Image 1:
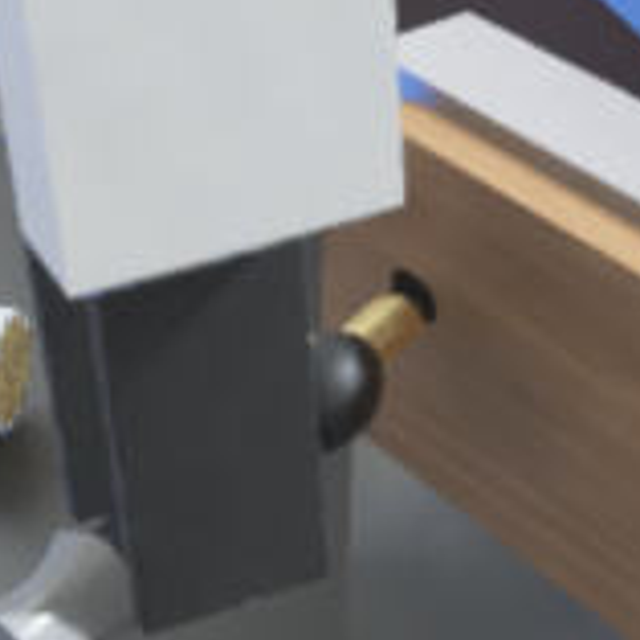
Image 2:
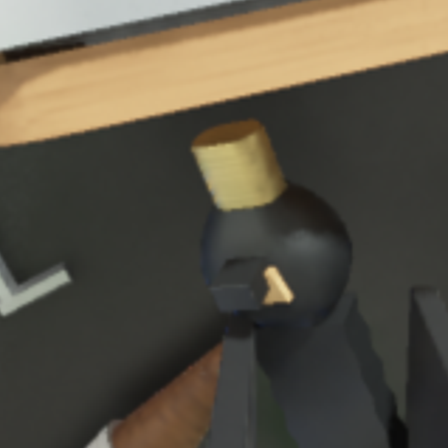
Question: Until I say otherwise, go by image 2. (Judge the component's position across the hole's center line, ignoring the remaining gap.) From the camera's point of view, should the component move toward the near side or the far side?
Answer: Toward the far side.

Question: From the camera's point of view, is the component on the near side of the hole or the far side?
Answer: The near side.

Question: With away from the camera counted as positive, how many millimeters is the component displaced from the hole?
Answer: -1.5 mm

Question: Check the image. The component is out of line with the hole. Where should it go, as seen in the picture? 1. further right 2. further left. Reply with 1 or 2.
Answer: 2

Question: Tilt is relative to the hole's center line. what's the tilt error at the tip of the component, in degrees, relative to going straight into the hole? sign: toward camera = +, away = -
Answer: +13°

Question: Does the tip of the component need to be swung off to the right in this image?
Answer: Yes.

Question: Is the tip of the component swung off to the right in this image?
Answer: No.
